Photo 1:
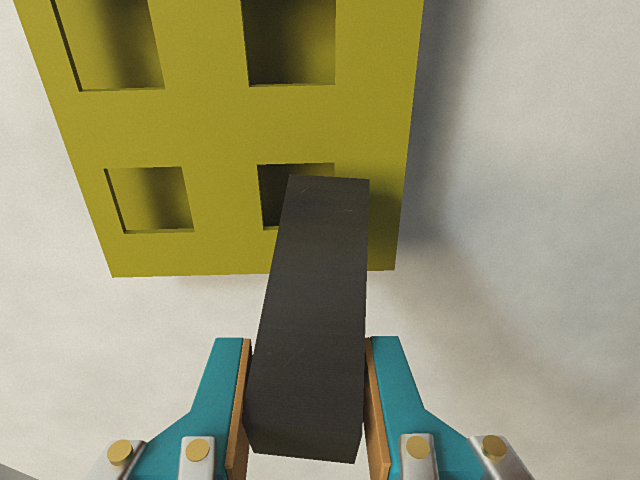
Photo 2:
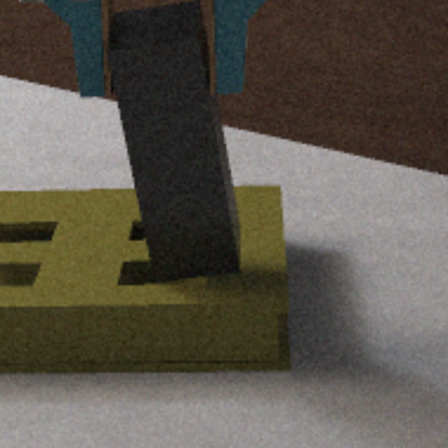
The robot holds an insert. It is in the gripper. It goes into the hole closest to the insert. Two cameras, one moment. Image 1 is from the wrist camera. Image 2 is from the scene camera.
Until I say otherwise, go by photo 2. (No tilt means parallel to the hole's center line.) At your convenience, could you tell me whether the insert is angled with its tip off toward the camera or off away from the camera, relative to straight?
Away

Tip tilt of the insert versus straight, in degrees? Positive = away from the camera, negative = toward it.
+16.2°

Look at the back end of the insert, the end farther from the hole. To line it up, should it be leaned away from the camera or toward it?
Away

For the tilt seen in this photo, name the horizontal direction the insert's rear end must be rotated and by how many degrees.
Right, 7.8°

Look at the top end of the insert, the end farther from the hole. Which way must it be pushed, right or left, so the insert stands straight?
Right

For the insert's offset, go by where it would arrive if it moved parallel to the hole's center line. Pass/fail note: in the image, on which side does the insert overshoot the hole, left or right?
Right

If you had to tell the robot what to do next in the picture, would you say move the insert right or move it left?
I'd say move it left.
